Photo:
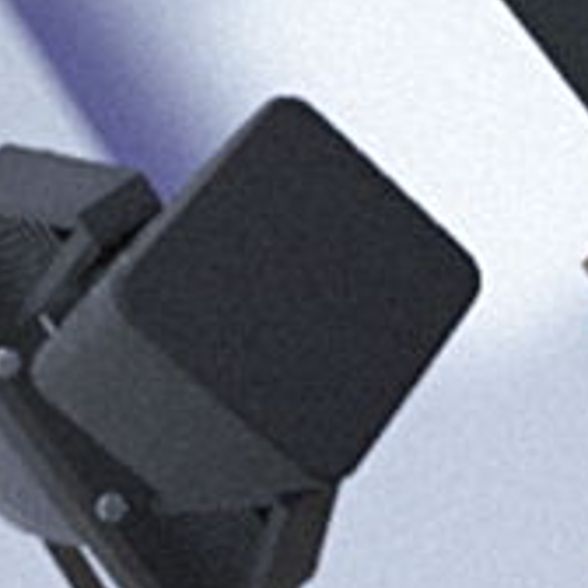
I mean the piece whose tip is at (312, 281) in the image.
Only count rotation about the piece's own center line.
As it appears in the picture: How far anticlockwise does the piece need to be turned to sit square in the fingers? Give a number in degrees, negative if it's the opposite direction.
-14
